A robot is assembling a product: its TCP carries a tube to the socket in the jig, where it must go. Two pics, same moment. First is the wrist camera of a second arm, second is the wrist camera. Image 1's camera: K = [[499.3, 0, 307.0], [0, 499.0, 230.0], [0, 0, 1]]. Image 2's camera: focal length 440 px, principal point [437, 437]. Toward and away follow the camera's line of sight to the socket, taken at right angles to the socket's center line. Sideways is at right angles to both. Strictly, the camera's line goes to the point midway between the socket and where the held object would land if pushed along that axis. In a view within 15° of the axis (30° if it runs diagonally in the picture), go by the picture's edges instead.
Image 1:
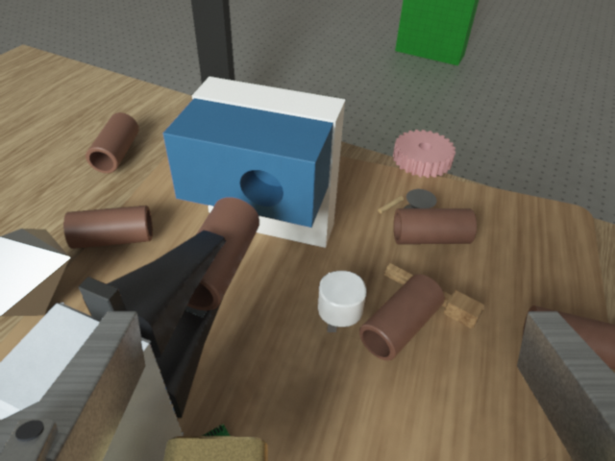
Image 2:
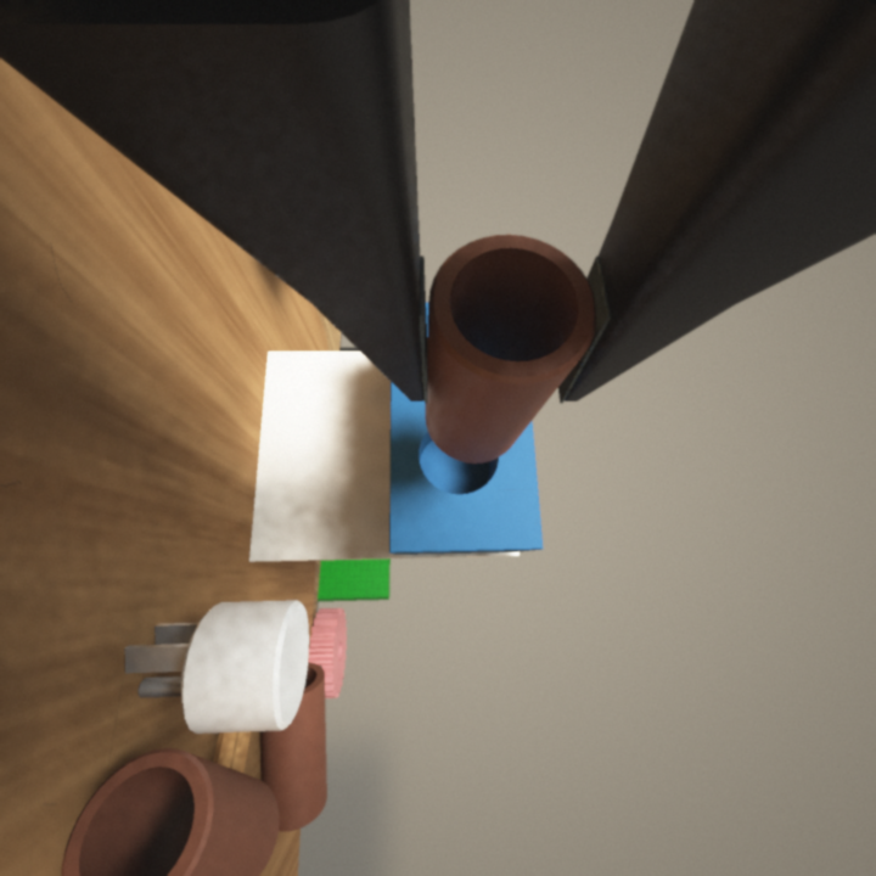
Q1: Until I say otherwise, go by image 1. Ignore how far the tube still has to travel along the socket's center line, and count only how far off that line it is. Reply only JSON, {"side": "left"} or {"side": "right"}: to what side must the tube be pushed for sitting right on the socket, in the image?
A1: {"side": "right"}
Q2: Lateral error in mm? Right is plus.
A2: -4.8 mm
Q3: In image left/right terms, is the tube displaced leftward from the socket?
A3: Yes
